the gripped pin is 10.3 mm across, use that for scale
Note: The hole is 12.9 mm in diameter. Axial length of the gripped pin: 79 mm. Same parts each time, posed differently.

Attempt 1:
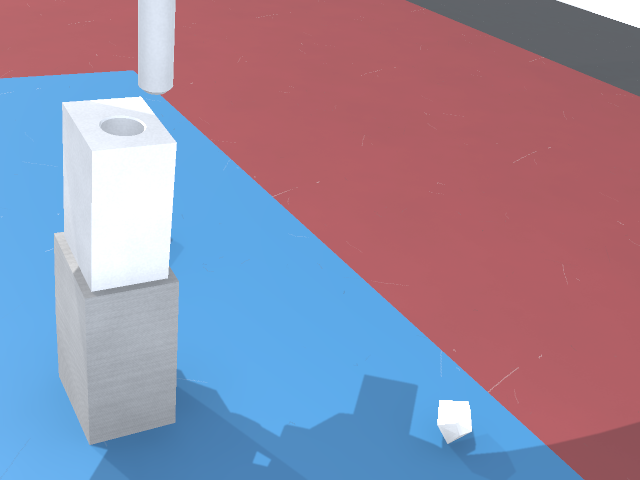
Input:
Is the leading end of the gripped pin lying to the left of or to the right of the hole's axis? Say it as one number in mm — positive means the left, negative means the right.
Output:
-9.2
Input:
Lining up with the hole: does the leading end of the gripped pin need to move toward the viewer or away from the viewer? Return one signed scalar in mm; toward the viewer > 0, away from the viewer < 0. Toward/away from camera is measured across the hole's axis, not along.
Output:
3.2
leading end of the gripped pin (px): (155, 89)
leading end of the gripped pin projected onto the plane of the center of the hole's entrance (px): (153, 123)

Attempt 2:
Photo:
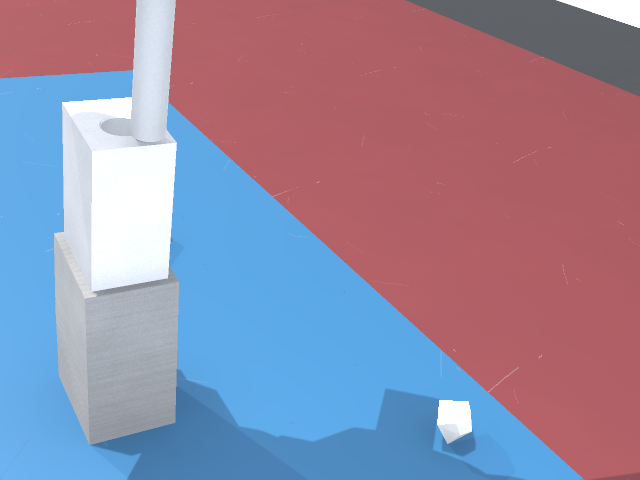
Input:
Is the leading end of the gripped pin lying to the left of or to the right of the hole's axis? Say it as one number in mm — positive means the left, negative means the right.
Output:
-7.4
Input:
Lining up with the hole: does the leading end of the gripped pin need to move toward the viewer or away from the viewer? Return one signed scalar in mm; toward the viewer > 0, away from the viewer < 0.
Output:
-8.0
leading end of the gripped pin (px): (147, 138)
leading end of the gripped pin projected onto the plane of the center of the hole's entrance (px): (147, 139)

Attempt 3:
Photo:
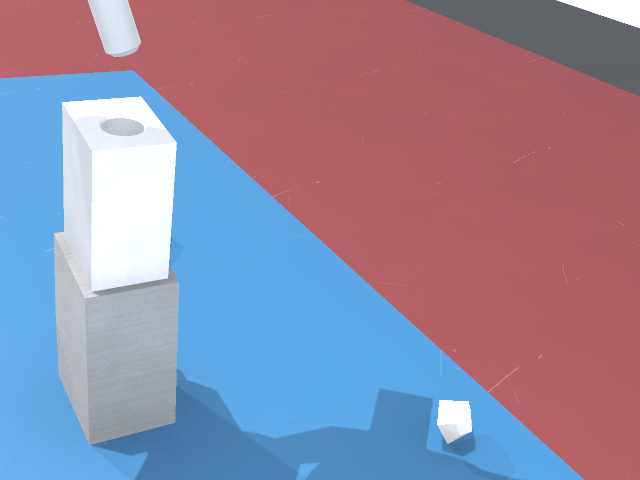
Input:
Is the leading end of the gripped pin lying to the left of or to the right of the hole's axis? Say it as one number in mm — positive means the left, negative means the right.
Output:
-0.1
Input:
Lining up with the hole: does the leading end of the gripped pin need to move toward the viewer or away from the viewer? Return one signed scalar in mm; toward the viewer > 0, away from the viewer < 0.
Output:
-4.0
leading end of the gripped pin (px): (124, 52)
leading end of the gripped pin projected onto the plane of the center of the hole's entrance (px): (122, 131)

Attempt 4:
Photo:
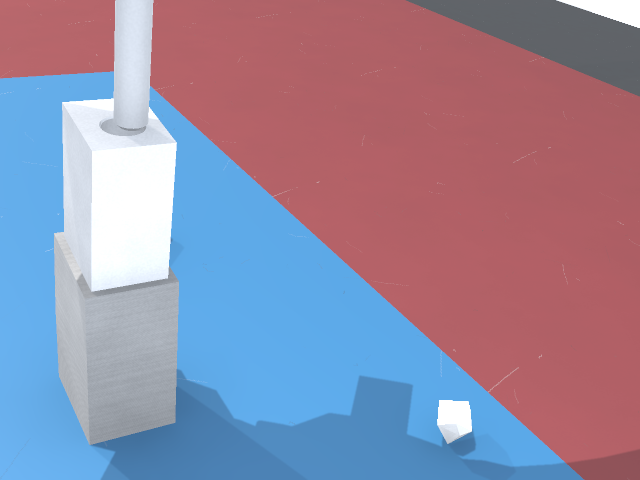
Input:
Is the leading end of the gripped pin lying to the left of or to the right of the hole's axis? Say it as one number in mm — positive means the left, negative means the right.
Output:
-2.3
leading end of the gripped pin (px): (130, 125)
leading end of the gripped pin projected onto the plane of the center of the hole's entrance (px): (130, 126)

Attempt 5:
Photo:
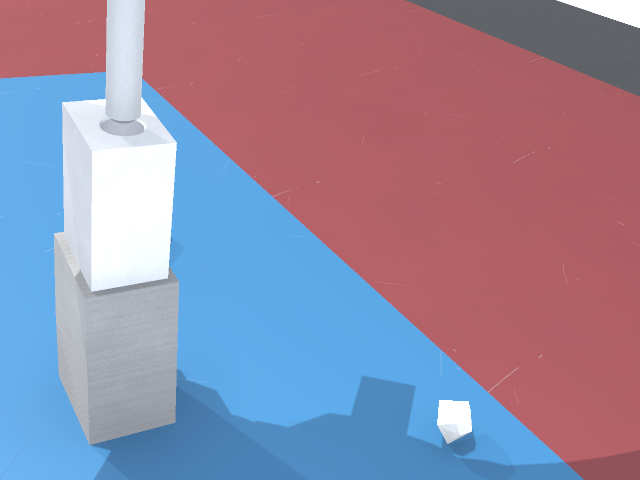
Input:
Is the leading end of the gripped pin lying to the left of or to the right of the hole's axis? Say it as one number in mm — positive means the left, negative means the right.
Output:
0.0
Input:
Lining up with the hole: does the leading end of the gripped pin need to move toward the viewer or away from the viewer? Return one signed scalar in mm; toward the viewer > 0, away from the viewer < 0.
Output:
0.0
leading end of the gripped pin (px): (123, 118)
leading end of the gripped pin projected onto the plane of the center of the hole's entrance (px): (122, 125)

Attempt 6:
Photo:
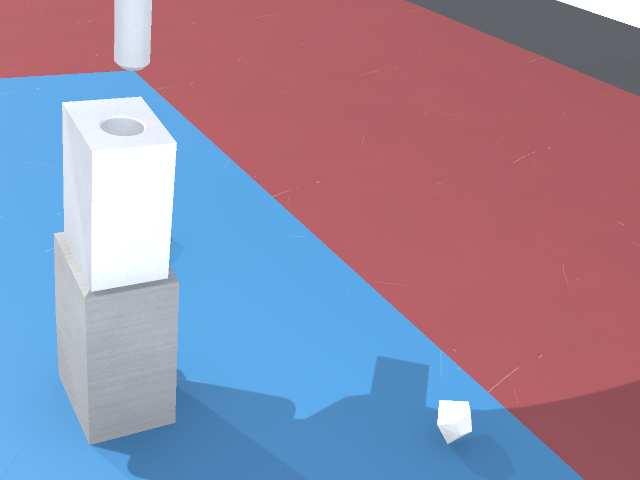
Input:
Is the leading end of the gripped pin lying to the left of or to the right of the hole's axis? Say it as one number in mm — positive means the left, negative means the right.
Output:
-2.2
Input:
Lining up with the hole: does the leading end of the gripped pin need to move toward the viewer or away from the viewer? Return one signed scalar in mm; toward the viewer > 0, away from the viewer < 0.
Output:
4.3
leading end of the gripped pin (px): (131, 65)
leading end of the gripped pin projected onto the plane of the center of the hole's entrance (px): (130, 119)

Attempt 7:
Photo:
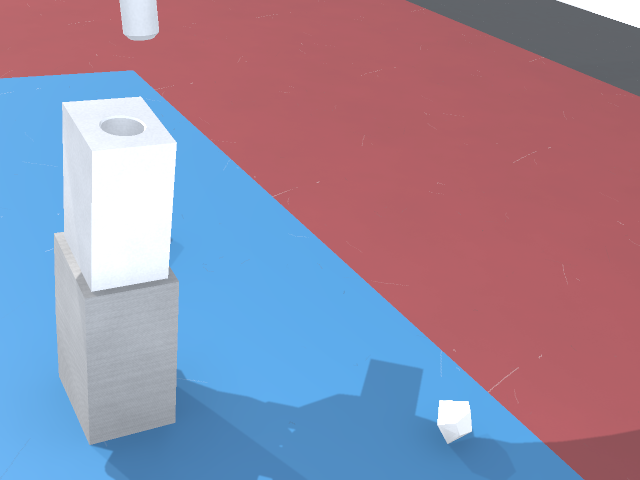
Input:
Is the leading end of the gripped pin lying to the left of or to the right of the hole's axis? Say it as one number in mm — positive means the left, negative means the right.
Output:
-4.7
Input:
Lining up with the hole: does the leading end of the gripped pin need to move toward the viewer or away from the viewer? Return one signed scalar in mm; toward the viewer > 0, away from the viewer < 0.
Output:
5.3
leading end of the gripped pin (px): (141, 37)
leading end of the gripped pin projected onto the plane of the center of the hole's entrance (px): (138, 118)

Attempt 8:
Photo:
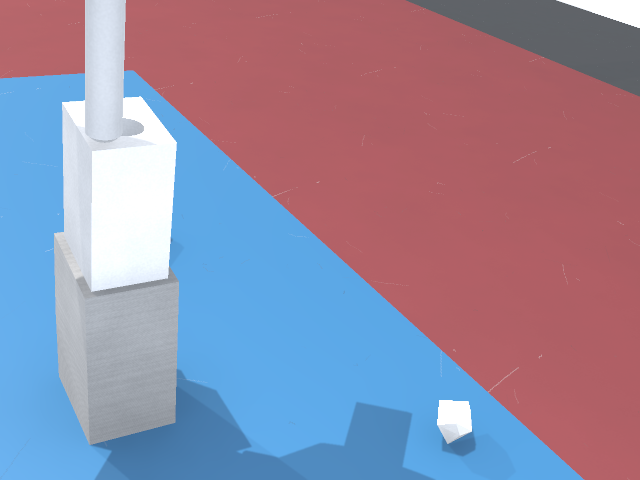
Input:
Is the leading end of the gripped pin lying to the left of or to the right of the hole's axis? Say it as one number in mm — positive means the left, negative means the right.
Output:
5.4
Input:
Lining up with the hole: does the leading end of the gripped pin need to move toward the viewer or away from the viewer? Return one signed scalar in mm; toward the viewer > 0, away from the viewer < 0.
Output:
-14.2
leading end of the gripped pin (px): (103, 136)
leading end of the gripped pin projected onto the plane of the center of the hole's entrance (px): (103, 146)
